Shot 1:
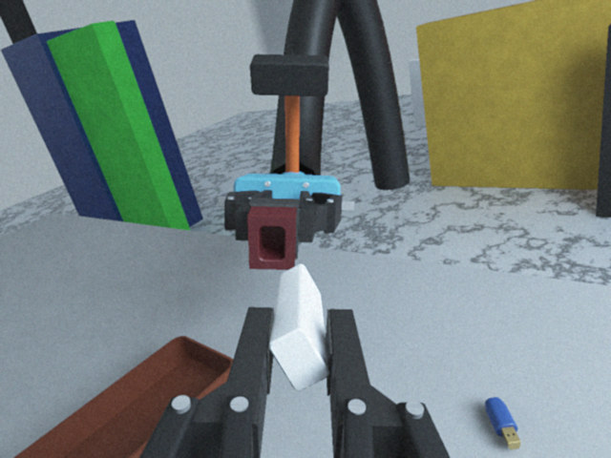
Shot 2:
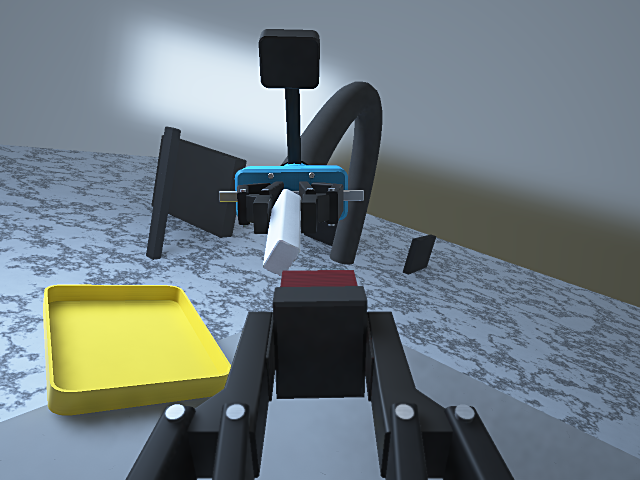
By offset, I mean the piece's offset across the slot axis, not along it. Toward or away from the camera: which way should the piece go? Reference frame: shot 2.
Away from the camera

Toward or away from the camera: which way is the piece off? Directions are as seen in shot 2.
Toward the camera

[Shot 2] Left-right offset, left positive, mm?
17.5 mm

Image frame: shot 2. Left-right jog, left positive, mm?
-17.5 mm

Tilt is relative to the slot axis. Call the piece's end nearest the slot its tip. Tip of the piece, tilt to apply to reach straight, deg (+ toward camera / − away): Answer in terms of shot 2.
9.7°

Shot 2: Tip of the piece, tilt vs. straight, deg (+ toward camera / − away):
-9.7°

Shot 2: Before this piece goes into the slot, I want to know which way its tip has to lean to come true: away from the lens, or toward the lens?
Toward the lens
